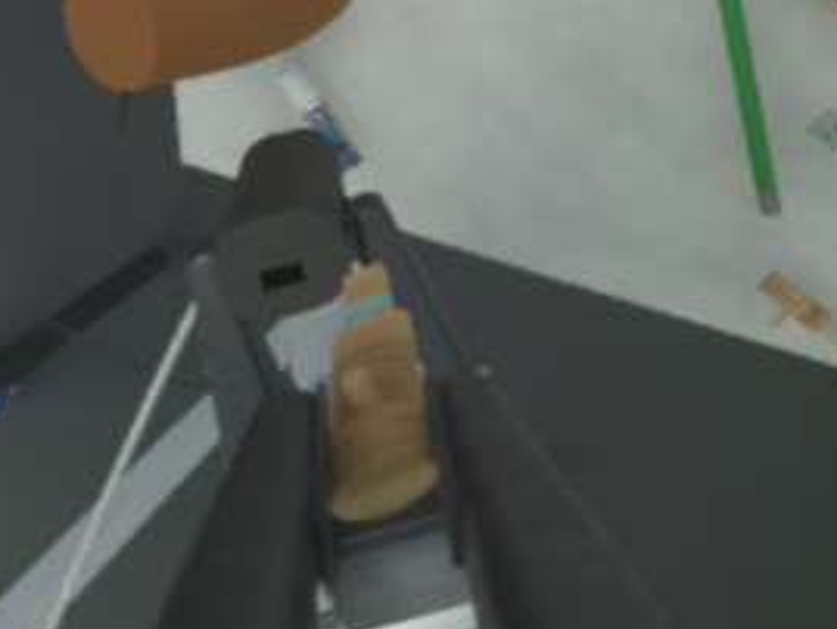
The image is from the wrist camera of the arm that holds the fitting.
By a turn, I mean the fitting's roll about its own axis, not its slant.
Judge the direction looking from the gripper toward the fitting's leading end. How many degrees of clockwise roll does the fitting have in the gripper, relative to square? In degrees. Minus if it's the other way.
-21

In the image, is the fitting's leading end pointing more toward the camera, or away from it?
Away

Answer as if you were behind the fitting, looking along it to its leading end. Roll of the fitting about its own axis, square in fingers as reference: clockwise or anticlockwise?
Anticlockwise

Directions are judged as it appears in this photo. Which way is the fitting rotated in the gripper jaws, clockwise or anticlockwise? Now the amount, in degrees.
Anticlockwise, 21 degrees

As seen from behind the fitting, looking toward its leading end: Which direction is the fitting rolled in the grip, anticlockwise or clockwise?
Anticlockwise
